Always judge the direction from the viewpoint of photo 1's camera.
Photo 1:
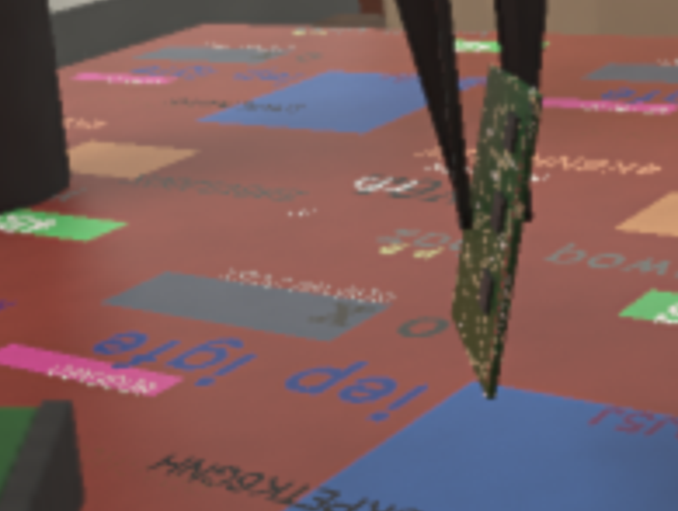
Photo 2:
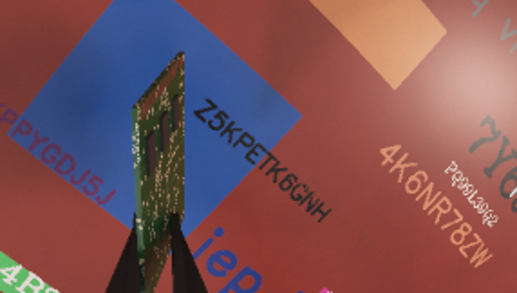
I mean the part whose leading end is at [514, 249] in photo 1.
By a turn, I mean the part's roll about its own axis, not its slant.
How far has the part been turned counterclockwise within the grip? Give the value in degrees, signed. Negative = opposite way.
-15
